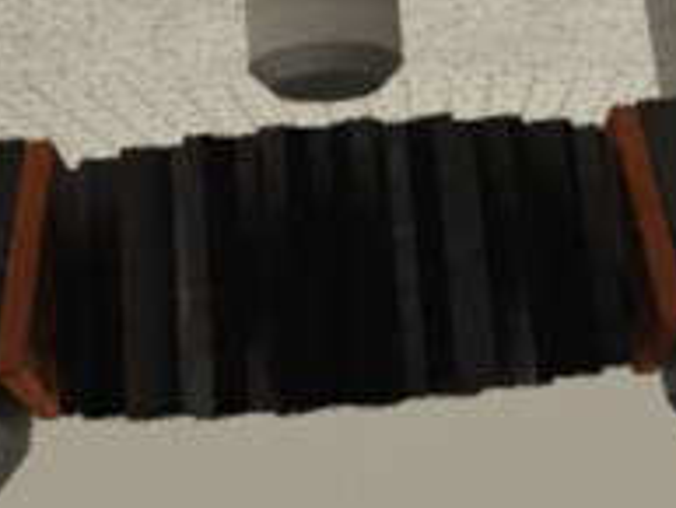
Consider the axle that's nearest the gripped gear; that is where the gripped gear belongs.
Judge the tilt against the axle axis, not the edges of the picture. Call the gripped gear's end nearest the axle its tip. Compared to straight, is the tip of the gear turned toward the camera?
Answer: Yes
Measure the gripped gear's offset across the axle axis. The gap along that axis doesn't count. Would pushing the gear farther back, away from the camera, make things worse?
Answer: No
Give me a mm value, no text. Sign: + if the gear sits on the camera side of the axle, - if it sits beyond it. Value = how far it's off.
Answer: 2.2
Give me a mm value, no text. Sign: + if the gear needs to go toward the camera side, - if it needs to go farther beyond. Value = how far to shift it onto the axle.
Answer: -2.2
